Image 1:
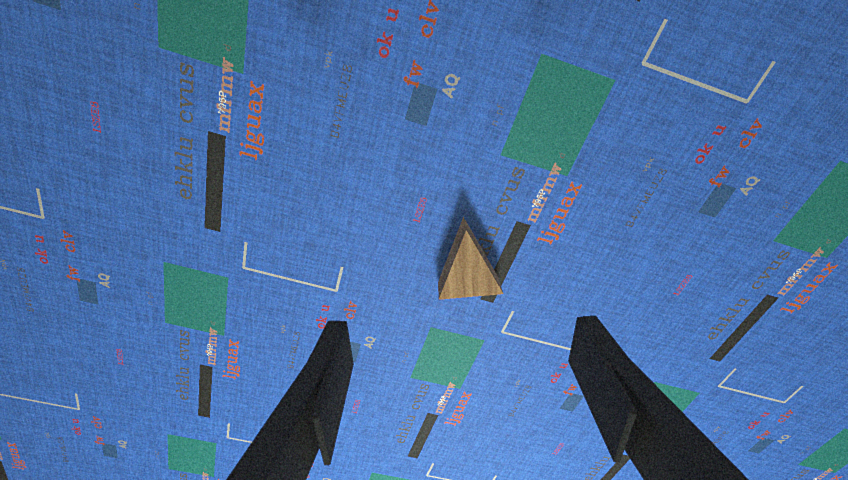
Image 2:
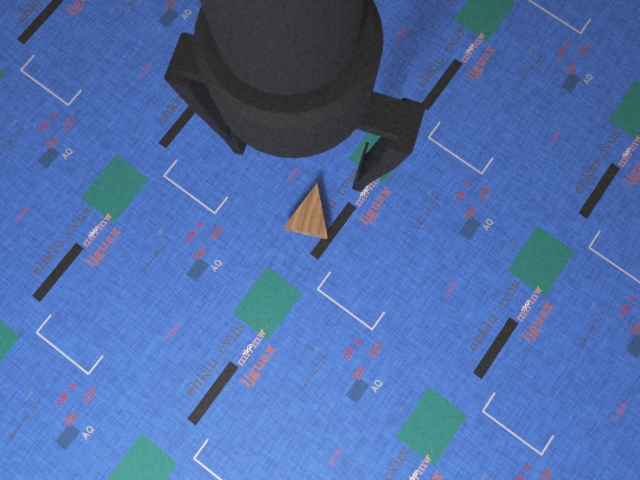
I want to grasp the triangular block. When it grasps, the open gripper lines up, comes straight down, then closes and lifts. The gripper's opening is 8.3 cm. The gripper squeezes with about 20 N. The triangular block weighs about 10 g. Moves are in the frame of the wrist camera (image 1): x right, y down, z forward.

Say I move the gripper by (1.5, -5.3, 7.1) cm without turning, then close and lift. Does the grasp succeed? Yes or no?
Yes
